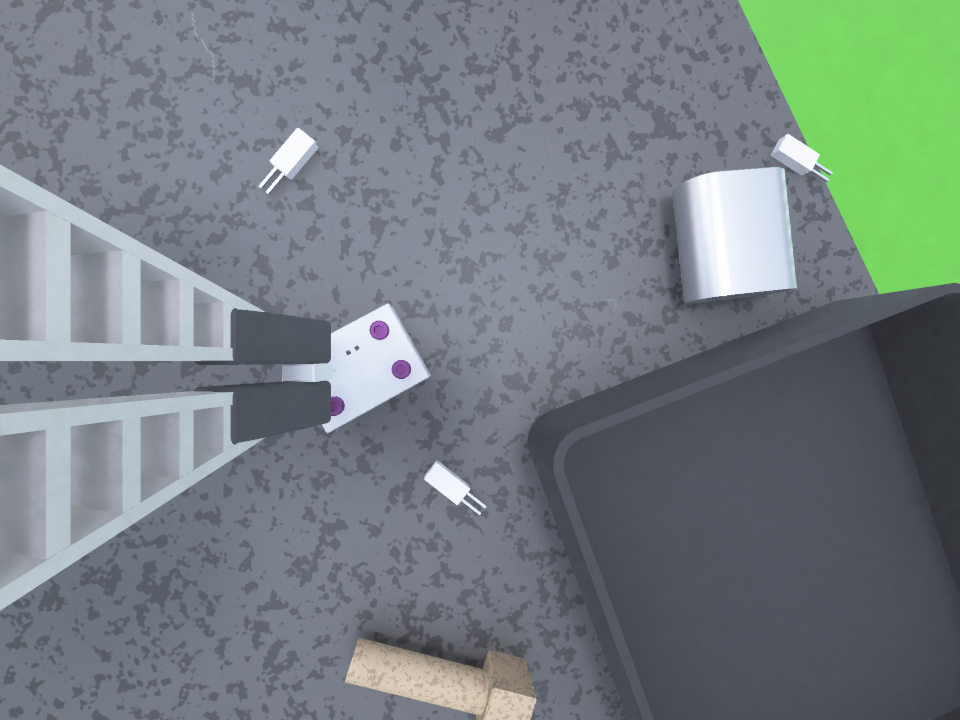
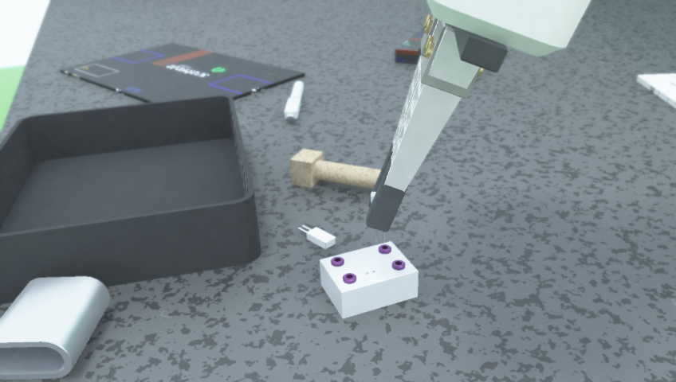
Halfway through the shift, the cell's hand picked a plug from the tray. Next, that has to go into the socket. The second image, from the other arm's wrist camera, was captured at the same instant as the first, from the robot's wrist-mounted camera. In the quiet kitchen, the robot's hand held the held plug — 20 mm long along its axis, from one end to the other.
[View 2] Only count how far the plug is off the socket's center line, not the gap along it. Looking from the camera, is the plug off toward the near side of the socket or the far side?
Far side
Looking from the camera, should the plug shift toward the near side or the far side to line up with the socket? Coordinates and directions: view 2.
Near side
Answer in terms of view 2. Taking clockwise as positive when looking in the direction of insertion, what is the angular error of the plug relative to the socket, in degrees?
29°
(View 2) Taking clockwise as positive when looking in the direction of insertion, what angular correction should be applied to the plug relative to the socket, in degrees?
-29°
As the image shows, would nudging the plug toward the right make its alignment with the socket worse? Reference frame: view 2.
Yes
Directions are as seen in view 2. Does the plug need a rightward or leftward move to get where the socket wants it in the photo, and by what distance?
Leftward, 3.8 mm
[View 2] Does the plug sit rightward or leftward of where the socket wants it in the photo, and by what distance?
Rightward, 3.8 mm
